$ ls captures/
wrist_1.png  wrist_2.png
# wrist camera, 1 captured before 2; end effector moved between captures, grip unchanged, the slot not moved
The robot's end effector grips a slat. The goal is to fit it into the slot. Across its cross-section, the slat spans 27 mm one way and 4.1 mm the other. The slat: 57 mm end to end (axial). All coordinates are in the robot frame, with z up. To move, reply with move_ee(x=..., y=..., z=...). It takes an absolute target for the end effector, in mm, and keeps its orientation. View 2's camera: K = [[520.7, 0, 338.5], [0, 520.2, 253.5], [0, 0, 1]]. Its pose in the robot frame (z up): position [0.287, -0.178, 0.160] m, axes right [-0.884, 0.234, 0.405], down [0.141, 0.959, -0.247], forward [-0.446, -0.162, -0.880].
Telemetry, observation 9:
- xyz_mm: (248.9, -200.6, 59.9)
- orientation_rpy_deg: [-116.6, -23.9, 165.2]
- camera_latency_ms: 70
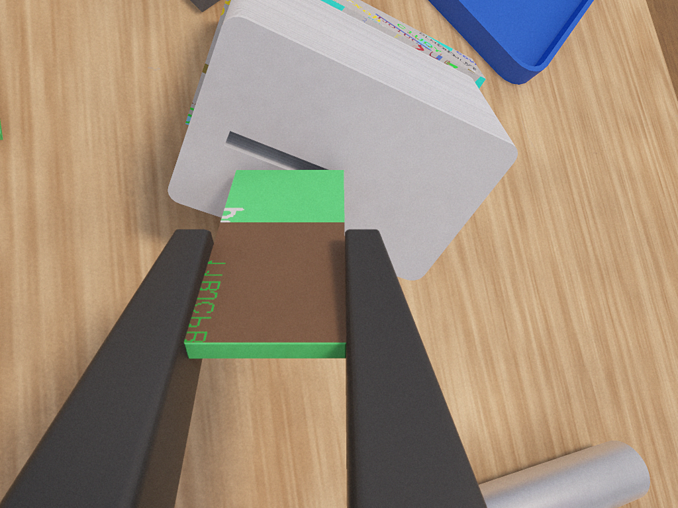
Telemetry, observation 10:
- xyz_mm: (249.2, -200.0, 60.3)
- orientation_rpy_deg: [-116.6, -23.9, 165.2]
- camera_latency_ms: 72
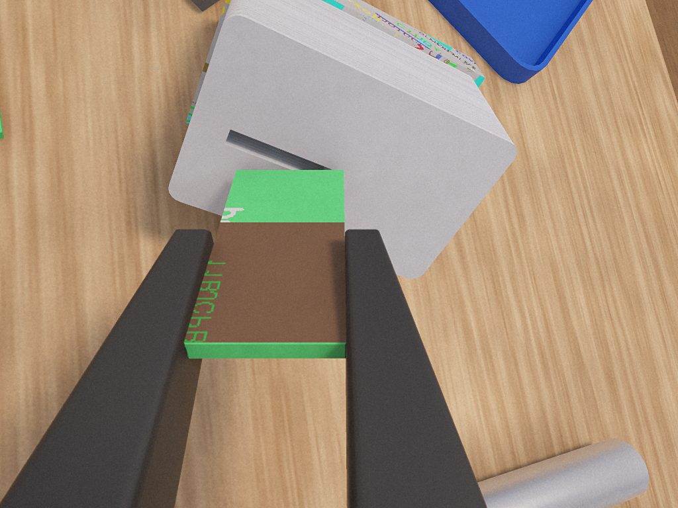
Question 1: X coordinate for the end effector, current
249.2
